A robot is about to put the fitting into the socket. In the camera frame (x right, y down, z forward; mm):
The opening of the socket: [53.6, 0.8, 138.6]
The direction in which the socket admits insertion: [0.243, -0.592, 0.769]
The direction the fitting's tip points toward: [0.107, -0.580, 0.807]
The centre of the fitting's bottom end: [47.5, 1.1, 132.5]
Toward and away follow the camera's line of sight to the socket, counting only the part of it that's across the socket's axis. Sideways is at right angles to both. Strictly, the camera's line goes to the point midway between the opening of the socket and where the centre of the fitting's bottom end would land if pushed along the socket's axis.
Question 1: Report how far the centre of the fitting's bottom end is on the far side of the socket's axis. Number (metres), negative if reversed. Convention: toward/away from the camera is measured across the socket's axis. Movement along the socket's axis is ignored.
-0.0046
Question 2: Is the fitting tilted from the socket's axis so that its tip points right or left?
left
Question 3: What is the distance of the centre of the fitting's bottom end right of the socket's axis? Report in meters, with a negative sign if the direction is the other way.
-0.0036
